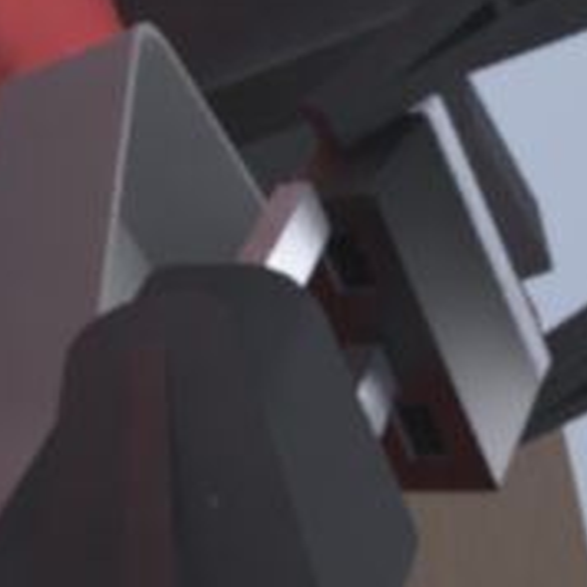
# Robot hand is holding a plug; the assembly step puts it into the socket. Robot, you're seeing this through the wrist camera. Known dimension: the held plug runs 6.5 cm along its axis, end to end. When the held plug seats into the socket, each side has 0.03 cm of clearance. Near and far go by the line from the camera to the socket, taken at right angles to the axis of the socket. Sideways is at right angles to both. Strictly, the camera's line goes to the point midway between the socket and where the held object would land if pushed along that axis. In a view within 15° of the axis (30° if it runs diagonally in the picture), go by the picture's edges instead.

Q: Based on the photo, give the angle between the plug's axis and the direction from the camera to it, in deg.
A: 47°
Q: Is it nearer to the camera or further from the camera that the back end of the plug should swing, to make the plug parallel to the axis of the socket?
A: nearer
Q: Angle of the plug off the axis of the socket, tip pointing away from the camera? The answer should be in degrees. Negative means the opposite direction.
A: -4
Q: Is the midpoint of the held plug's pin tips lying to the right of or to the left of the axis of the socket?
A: left
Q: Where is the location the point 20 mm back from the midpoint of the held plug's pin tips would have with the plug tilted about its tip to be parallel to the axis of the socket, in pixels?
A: (269, 399)
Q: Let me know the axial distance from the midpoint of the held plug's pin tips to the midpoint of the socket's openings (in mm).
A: 1.7 mm
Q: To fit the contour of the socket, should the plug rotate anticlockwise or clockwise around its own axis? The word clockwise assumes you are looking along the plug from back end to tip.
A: anticlockwise
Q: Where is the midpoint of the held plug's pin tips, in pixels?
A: (340, 284)
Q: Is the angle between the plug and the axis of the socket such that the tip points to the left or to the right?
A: left
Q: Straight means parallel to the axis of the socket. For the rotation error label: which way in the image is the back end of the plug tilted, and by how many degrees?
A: Right, 5°
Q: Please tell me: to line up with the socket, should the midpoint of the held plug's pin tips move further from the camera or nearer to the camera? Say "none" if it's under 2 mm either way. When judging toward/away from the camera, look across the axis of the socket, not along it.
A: further
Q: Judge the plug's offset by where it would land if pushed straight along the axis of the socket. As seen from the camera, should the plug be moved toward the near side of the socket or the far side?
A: far
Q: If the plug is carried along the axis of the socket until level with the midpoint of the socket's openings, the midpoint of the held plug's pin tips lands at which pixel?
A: (345, 276)
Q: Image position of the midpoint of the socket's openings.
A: (383, 348)
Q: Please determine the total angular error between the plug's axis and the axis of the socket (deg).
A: 6°
